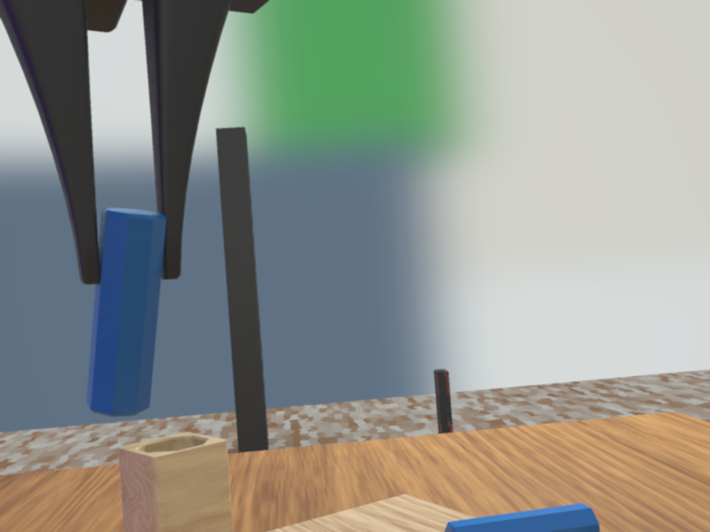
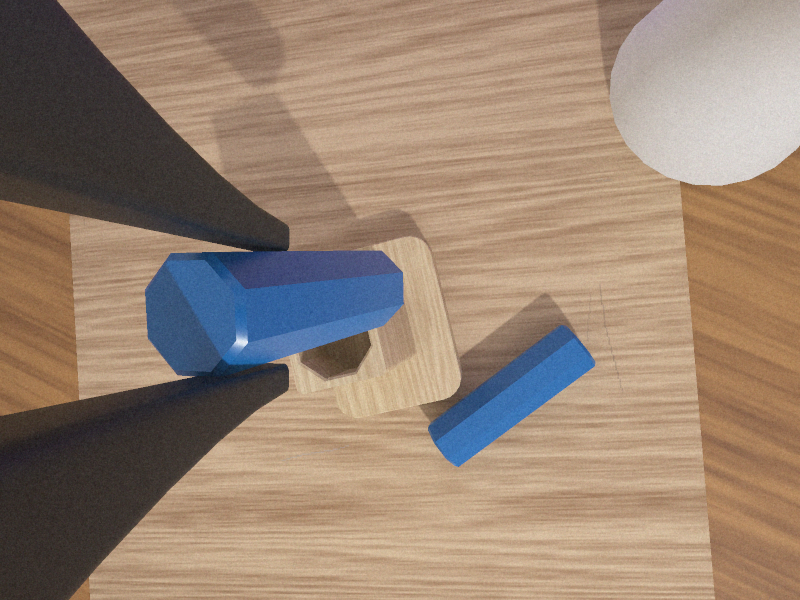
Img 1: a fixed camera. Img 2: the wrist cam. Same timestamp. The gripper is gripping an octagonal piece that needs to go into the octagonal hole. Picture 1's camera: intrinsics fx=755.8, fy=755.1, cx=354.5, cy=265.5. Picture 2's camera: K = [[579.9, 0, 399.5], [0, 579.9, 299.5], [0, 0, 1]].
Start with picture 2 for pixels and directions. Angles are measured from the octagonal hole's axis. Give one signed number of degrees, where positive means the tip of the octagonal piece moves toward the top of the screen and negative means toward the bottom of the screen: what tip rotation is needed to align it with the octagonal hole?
-6

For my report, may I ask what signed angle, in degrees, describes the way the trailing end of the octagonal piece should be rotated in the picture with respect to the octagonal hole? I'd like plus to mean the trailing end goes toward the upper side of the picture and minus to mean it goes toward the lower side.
+6°

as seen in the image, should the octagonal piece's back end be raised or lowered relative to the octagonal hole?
it should be raised.

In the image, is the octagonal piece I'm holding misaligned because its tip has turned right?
Yes

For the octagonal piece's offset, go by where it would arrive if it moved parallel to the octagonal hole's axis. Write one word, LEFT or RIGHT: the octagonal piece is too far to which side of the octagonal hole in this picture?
RIGHT

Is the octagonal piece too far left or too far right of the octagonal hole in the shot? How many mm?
Right, 14.4 mm

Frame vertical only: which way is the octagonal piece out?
Toward the top

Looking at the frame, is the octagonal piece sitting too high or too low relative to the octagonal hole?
Too high
